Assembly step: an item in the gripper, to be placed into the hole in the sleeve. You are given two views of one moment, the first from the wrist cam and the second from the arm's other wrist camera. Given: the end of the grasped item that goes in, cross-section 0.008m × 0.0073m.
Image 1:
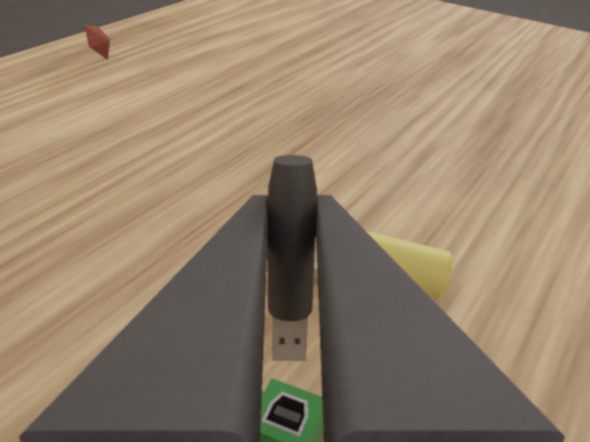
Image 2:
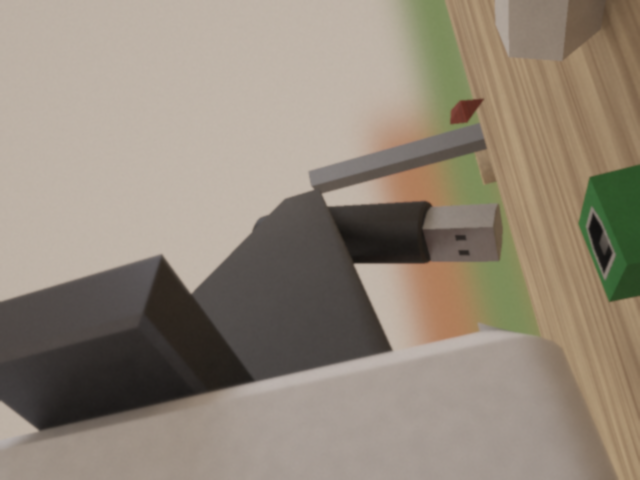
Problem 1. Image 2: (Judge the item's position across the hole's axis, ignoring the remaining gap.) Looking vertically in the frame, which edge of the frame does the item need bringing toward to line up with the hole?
The bottom edge
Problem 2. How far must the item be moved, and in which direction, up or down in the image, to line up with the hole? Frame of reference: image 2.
5.5 mm down
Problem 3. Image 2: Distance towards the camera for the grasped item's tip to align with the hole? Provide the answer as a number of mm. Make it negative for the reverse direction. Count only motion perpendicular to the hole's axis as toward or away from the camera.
5.8
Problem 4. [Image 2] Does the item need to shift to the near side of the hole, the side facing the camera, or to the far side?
near
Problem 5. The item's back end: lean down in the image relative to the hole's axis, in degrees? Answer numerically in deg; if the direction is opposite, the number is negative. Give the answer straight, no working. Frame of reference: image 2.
-12
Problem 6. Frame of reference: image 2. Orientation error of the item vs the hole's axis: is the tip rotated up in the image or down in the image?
down
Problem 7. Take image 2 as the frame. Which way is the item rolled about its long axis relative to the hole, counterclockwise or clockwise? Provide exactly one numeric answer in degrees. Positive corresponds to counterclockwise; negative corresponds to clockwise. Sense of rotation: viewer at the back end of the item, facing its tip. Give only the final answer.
22
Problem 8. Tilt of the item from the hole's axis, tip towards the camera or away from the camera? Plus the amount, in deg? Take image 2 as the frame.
towards, 14°
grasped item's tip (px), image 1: x=289, y=352
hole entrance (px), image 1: x=287, y=412
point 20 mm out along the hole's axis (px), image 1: x=289, y=363
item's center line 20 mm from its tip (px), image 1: x=290, y=277
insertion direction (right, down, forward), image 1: [-0.03, 0.77, 0.64]
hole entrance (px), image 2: x=599, y=241
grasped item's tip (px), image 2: x=499, y=229
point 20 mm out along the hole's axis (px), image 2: x=467, y=271
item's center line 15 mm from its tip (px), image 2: x=413, y=232
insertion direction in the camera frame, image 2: [0.95, -0.24, -0.21]
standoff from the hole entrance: 13.1 mm
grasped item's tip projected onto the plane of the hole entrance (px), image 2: x=580, y=210
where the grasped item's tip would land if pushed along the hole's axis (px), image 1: x=287, y=383
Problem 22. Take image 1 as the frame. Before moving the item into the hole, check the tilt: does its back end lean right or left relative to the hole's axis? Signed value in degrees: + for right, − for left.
-1
